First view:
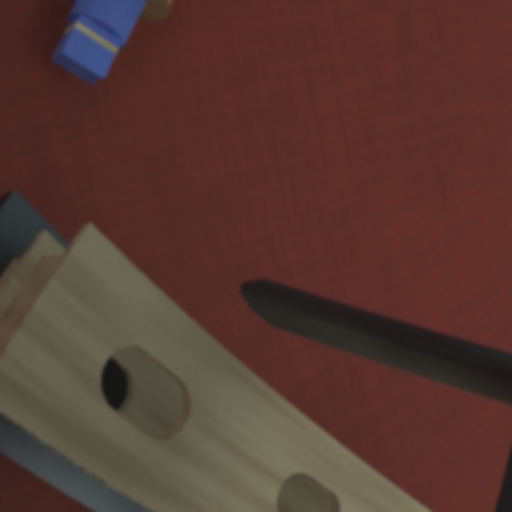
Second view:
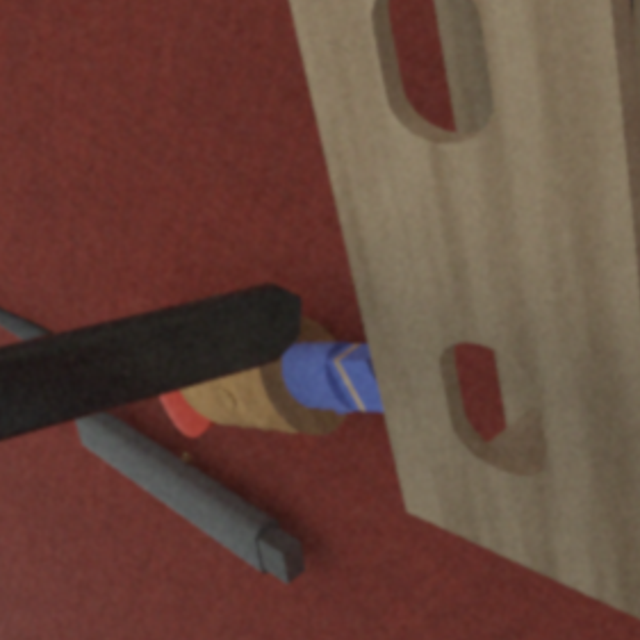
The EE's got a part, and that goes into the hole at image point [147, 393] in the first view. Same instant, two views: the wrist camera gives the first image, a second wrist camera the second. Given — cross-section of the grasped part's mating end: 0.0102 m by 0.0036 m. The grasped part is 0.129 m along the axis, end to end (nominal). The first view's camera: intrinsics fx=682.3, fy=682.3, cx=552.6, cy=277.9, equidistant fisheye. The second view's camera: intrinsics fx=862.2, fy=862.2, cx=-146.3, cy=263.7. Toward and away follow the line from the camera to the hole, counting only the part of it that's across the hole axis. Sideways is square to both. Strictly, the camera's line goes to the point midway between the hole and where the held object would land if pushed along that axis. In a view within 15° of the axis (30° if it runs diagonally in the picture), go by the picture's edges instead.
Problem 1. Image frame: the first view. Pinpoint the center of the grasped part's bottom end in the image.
[249, 296]
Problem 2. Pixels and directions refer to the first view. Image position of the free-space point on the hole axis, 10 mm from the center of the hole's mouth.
[182, 403]
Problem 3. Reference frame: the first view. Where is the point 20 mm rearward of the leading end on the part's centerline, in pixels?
[356, 332]
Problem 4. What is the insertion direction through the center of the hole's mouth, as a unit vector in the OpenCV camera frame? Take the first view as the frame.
[-0.88, -0.01, 0.47]
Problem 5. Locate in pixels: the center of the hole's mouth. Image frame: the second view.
[491, 409]
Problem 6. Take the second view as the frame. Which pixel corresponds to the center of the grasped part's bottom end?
[293, 317]
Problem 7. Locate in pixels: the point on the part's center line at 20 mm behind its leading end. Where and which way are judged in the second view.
[166, 350]
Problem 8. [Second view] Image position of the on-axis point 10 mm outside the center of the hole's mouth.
[425, 462]
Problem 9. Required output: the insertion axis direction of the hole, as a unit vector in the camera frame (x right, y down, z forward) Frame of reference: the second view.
[0.84, -0.48, 0.25]
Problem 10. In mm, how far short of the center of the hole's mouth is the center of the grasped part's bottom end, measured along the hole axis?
1.2 mm
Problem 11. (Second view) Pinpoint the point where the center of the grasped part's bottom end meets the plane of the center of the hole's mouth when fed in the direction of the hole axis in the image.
[300, 312]
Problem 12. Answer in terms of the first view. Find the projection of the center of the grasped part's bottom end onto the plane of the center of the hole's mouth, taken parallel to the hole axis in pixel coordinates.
[244, 296]
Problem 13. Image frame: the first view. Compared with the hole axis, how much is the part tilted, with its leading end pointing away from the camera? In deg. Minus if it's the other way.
-17
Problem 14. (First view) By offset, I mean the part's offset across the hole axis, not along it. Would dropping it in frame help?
Yes
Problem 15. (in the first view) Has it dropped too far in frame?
No
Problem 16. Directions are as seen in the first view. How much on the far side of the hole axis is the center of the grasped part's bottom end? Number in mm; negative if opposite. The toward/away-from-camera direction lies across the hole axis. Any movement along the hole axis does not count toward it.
15.3
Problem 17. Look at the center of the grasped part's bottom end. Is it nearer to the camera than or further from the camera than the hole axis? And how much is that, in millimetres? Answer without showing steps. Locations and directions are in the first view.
15.3 mm further
